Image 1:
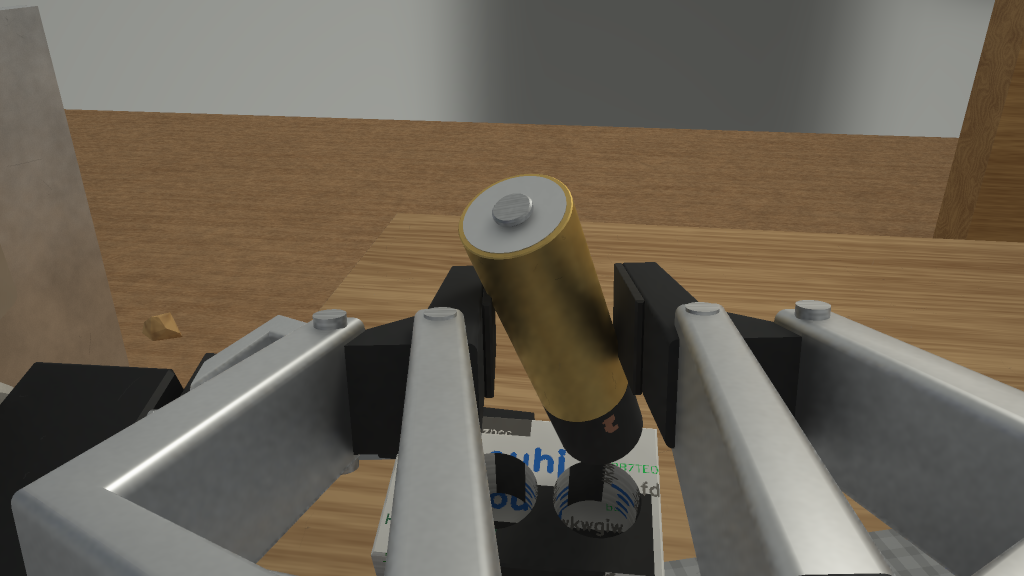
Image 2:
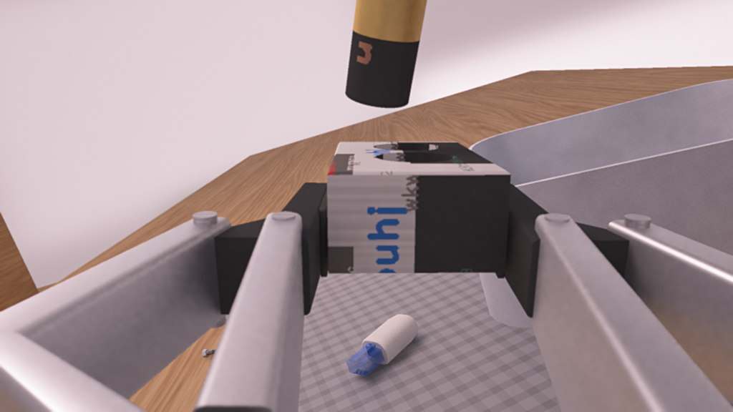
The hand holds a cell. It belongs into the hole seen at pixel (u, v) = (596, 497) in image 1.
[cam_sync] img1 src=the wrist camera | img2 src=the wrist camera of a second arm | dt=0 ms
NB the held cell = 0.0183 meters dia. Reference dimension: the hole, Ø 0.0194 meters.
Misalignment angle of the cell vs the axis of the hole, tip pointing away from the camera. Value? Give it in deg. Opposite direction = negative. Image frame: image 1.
9

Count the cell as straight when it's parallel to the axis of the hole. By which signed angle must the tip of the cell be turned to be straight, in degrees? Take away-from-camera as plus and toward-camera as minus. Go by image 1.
-9°

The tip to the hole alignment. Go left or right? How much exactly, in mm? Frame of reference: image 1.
Right, 0.8 mm

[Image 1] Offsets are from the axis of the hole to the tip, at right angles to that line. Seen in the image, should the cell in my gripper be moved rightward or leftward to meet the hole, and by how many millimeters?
Rightward, 0.8 mm

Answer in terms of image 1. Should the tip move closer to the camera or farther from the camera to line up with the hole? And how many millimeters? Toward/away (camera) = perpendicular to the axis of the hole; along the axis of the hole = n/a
Closer, 8.7 mm

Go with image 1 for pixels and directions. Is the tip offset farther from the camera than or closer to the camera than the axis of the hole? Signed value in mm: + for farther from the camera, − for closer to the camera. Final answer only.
8.7

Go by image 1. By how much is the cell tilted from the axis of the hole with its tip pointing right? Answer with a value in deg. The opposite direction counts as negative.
15

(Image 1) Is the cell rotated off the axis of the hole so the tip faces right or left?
Right
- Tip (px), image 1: (600, 426)
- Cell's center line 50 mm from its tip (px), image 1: (539, 276)
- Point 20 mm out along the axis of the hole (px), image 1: (603, 442)
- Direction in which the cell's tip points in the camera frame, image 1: [0.29, 0.64, 0.72]
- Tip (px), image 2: (376, 98)
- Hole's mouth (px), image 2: (406, 146)
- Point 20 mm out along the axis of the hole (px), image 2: (407, 75)
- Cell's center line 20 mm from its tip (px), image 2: (387, 25)
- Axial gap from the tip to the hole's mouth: 13.8 mm
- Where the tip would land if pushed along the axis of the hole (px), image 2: (376, 146)
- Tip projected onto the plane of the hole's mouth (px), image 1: (596, 464)

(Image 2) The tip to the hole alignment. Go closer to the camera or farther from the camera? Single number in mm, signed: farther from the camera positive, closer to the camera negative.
0.7

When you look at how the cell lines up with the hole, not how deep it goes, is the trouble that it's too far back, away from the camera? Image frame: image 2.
No

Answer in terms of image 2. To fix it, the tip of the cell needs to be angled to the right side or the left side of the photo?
It needs to be angled to the right side.

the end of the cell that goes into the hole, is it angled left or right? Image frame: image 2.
left

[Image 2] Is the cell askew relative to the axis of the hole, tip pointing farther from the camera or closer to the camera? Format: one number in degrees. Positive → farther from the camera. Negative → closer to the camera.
15
